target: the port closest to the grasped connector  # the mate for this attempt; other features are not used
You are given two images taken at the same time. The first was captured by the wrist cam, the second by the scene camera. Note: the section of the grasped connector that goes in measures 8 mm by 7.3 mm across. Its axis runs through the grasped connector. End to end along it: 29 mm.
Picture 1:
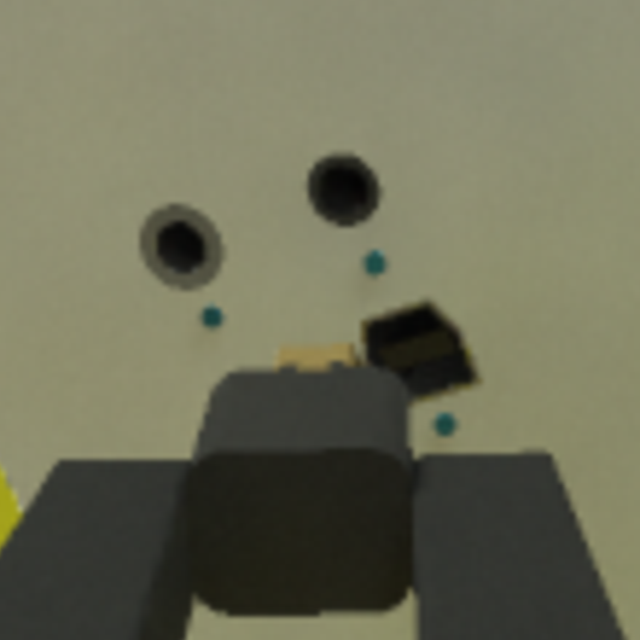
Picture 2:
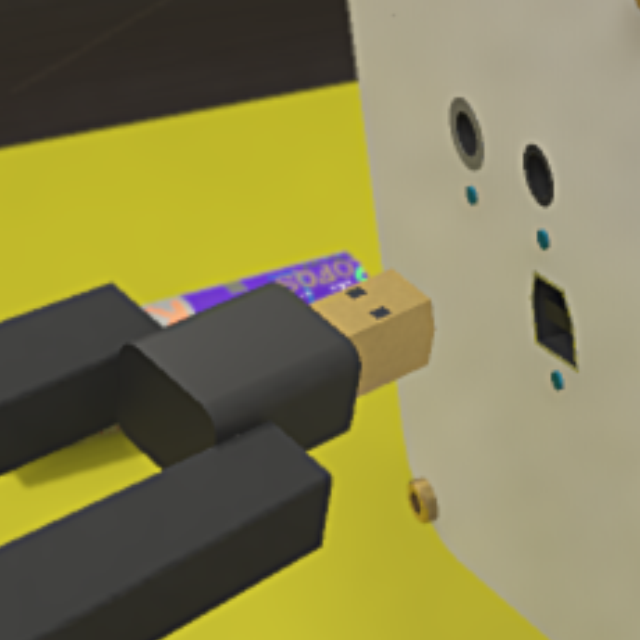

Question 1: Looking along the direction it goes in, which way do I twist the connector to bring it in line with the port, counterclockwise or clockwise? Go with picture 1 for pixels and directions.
Twist it 22° counterclockwise.
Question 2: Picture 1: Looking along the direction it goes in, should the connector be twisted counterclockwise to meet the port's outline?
Yes.
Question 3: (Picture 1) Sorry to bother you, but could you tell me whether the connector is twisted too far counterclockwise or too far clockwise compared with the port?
Clockwise
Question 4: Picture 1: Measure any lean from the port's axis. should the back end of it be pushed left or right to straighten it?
left
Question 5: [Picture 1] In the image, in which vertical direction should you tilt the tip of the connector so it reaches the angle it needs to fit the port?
Up
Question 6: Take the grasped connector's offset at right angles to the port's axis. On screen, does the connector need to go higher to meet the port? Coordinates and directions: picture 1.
No
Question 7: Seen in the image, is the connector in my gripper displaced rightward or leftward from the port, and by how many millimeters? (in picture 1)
Leftward, 4.0 mm
